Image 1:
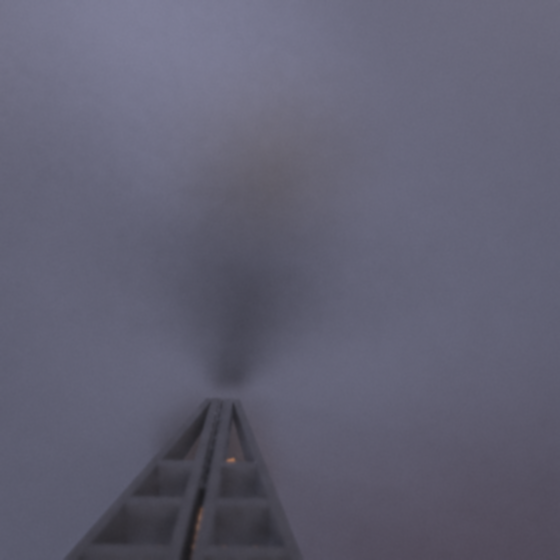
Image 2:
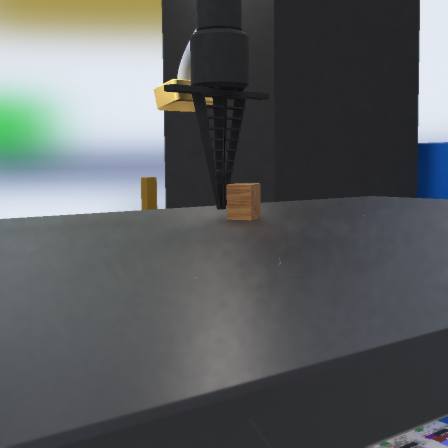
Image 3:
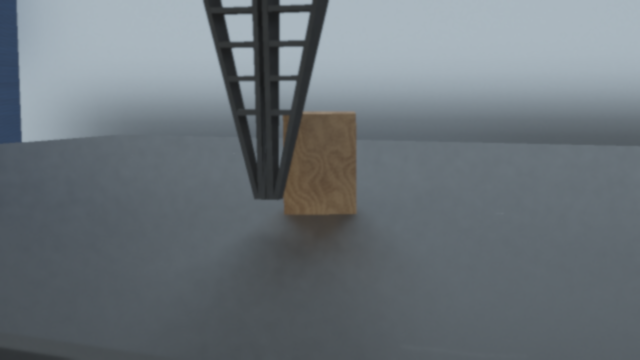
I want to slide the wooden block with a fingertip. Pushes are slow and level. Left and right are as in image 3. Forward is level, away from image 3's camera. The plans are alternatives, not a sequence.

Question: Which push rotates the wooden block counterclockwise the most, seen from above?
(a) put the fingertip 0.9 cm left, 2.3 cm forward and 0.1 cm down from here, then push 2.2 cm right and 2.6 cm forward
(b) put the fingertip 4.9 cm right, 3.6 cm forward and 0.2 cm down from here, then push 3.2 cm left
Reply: (b)
